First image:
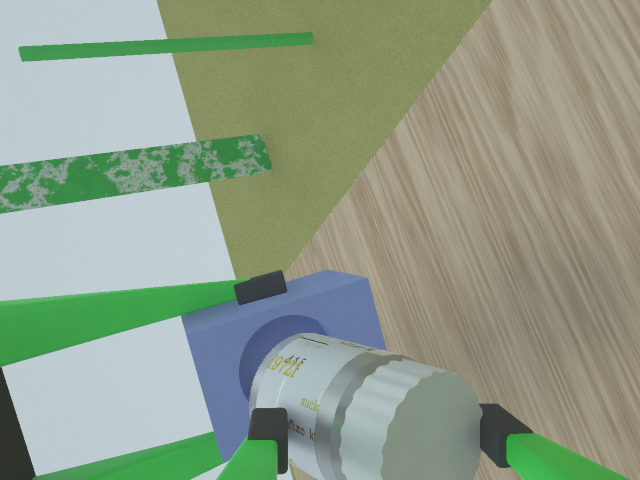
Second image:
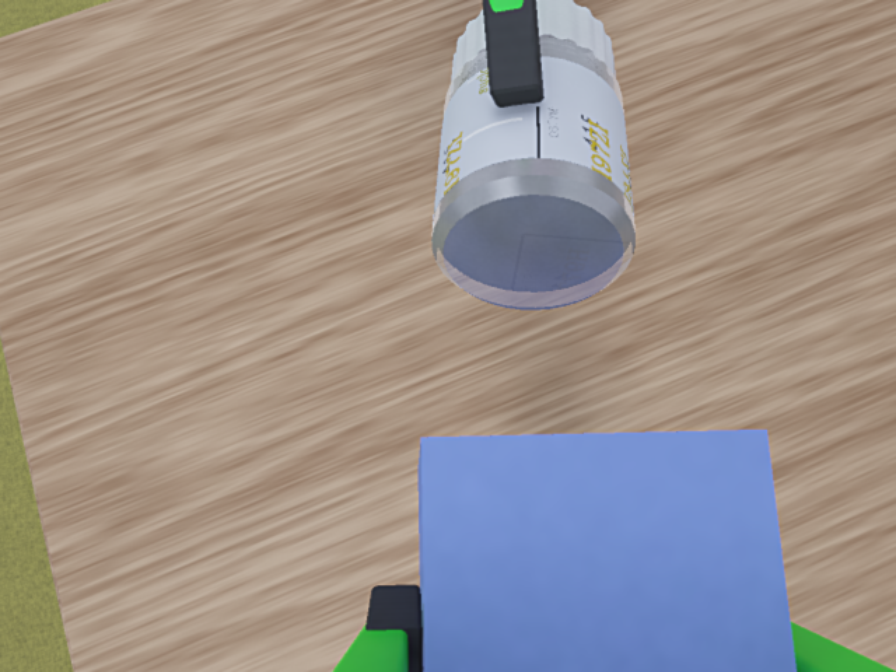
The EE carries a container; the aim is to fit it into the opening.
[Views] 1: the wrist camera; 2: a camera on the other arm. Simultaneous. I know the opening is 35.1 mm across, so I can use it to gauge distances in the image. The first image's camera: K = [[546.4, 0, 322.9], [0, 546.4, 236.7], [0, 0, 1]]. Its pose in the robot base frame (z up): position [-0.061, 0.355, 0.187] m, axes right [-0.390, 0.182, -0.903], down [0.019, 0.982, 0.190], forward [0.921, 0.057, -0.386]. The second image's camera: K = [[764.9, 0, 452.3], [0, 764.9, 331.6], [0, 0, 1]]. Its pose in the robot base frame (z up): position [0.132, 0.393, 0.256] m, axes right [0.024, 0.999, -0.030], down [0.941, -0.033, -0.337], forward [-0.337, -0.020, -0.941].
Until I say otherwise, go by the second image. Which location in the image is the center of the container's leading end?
[532, 258]

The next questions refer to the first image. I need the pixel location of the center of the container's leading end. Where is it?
[298, 392]

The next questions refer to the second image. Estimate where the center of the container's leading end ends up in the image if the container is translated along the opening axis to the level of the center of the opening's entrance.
[542, 450]

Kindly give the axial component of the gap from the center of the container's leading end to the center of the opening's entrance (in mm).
31

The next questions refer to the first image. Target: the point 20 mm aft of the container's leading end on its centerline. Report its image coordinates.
[345, 411]

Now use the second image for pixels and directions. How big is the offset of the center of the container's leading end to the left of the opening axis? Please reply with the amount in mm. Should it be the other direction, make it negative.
2

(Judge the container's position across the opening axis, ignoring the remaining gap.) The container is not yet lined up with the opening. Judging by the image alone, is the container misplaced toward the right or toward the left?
Toward the left

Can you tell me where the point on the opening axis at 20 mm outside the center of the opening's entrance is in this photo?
[545, 330]

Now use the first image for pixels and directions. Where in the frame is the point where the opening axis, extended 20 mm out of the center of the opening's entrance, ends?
[308, 384]

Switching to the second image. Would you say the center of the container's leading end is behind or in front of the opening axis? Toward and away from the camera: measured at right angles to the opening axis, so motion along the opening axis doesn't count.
In front

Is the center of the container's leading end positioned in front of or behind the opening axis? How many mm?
6 mm in front

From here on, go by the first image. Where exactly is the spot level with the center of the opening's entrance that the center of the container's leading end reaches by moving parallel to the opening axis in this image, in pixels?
[275, 366]

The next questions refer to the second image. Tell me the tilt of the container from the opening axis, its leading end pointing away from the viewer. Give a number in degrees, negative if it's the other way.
-21

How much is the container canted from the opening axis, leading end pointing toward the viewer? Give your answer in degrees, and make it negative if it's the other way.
21

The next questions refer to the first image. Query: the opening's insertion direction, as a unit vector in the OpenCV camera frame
[-0.29, 0.00, 0.96]

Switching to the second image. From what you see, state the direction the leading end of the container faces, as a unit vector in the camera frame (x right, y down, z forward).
[-0.06, 0.83, -0.56]

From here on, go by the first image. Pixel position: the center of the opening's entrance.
[292, 368]

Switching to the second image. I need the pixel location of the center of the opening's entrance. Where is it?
[552, 452]

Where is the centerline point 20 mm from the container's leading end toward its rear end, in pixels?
[532, 169]

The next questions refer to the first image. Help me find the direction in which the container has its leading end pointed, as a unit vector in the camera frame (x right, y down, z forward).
[-0.61, -0.01, 0.79]

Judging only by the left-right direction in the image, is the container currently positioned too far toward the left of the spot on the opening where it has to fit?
Yes

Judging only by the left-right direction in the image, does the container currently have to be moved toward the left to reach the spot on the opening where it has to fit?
No
